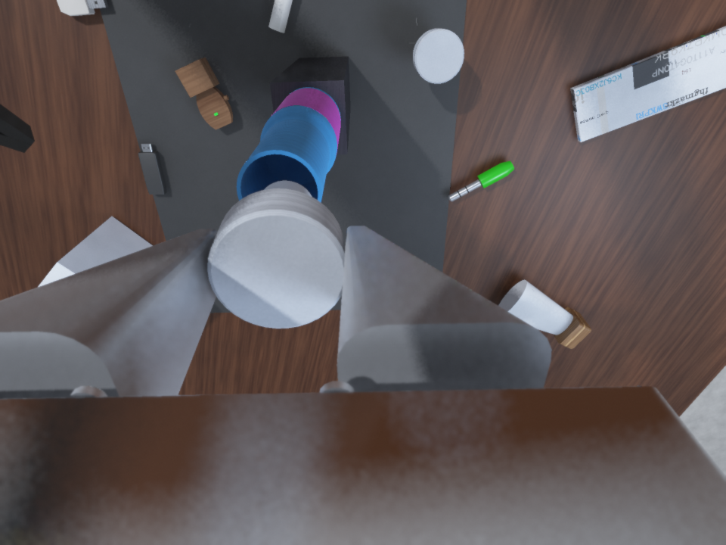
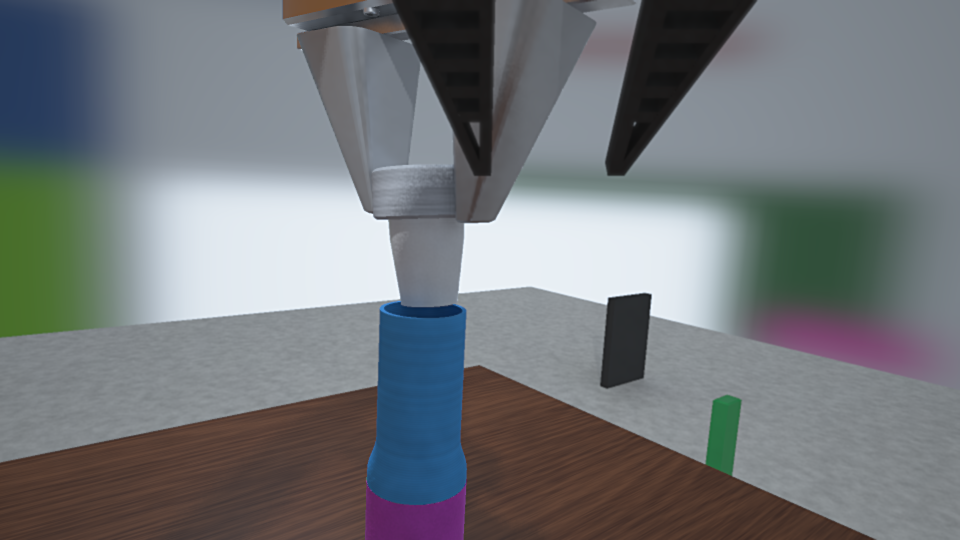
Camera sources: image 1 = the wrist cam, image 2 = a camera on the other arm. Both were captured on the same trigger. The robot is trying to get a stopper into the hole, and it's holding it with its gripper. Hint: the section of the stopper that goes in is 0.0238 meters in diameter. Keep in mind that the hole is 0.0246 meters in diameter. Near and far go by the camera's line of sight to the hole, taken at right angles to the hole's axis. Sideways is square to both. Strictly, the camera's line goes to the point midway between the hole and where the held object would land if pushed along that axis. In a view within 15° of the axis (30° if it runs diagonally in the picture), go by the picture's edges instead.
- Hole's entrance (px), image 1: [279, 192]
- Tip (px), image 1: [286, 207]
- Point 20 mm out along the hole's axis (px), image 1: [268, 218]
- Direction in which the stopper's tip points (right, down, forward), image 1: [-0.11, -0.51, 0.85]
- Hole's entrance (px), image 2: [423, 308]
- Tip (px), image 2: [429, 302]
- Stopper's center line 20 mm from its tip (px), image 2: [427, 240]
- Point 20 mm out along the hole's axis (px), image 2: [425, 245]
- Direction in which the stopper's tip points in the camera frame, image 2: [0.03, 1.00, 0.09]
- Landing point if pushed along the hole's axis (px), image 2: [429, 305]
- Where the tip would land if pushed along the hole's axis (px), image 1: [286, 206]

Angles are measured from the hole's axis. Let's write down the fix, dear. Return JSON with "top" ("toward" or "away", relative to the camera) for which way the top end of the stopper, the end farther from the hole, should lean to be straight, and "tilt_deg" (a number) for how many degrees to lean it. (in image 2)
{"top": "toward", "tilt_deg": 4}

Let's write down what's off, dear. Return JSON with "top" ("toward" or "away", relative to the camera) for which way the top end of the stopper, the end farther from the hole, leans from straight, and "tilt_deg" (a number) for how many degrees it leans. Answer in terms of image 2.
{"top": "away", "tilt_deg": 4}

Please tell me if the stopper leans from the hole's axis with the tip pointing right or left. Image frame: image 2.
Right

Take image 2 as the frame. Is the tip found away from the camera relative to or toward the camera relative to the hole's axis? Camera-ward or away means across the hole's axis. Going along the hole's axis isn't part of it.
Away

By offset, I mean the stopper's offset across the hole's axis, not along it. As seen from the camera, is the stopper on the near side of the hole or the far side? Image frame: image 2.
far

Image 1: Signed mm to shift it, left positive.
3.8 mm

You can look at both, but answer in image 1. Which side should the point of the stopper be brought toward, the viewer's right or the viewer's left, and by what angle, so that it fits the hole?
The viewer's right, 5°

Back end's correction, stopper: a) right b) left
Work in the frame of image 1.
b
